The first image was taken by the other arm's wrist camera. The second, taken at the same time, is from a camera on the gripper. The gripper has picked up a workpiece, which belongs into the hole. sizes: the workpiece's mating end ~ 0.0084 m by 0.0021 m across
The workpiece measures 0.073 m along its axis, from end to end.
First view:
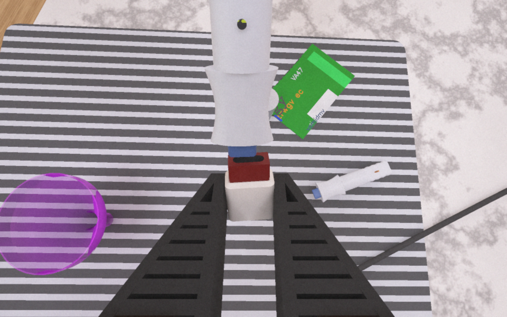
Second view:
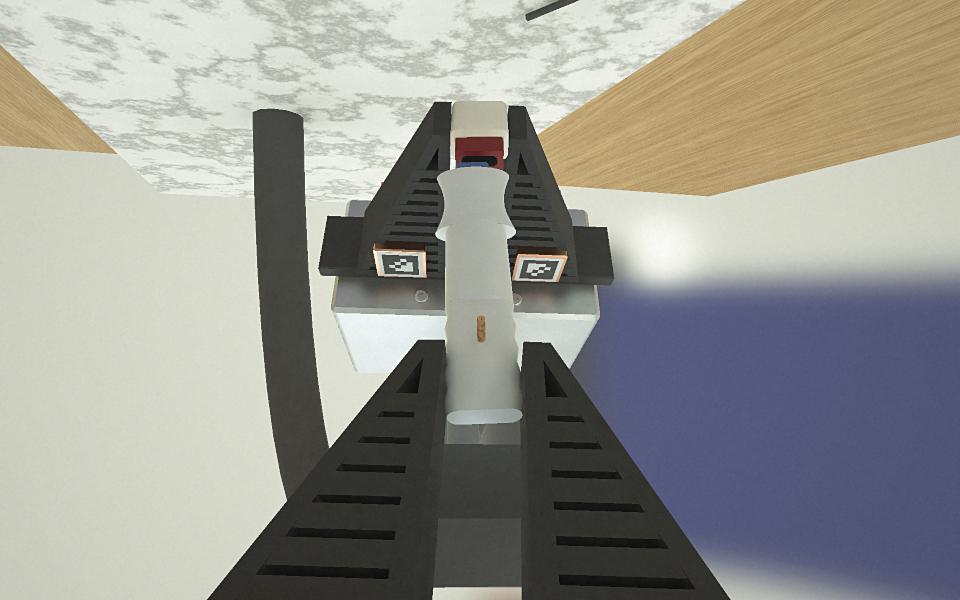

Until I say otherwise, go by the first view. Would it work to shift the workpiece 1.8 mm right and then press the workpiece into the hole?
Not yet. Tilt the workpiece's back end 2.2° left, pivoting on its tip. Then make that move, and push it straight in.
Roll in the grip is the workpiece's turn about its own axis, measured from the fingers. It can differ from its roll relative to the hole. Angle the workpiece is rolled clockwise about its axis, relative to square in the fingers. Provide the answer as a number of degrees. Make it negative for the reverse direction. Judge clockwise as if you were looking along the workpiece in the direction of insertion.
0.0
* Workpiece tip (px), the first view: [242, 155]
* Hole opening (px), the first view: [248, 159]
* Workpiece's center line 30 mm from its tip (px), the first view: [241, 52]
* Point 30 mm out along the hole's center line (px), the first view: [244, 59]
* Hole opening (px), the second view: [479, 161]
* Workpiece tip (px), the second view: [472, 165]
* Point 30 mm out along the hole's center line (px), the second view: [479, 238]
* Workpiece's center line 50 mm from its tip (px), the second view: [479, 313]
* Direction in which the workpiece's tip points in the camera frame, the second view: [-0.04, -0.74, 0.67]
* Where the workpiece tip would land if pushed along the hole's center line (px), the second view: [472, 161]
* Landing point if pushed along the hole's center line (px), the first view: [242, 159]
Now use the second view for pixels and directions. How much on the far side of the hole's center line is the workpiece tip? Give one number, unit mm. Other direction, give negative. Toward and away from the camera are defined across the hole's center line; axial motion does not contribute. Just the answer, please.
+0.1
